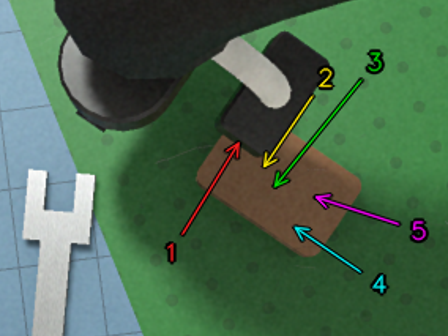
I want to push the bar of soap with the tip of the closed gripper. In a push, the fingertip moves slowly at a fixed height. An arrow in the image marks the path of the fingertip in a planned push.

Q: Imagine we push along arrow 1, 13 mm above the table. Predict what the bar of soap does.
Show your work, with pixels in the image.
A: The push goes from (182, 234) to (238, 143).
In the image, it goes mostly up.
The center of mass is at (277, 182).
The push's line passes left of the center of mass.
Pushing up, left of the center of mass, turns it clockwise.
Answer: It slides, and turns clockwise by about 40° (seen from above).
